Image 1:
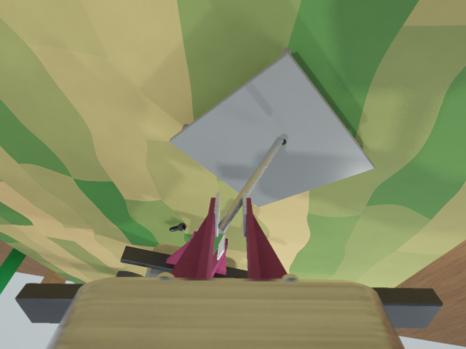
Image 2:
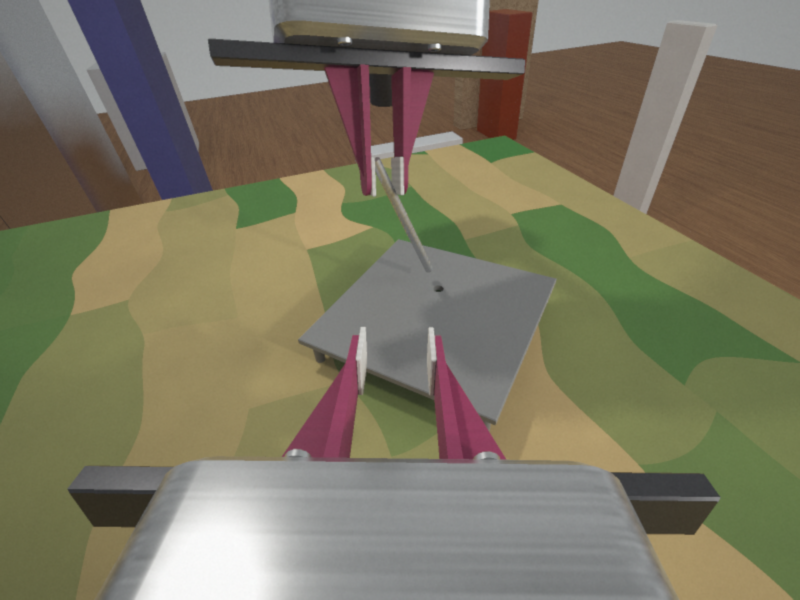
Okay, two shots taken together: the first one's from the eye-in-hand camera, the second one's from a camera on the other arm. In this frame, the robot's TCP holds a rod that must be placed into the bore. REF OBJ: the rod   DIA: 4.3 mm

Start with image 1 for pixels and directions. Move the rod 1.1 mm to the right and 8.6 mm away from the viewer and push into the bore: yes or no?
No. Tilt the rod's tail end 20° to the right and 3° away from the viewer, pivoting on its tip. Then make that move, and push it straight in.
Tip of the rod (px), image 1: (280, 139)
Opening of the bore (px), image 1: (281, 141)
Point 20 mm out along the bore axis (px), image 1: (280, 166)
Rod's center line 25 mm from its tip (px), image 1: (261, 168)
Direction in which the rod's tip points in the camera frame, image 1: [0.50, -0.68, 0.54]
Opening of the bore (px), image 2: (438, 288)
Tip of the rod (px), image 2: (429, 269)
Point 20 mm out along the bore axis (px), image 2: (438, 257)
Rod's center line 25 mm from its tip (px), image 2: (411, 234)
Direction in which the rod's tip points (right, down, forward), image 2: [0.39, 0.64, 0.66]
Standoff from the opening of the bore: 7.2 mm
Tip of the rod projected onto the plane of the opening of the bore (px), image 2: (429, 280)
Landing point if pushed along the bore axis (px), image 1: (280, 131)
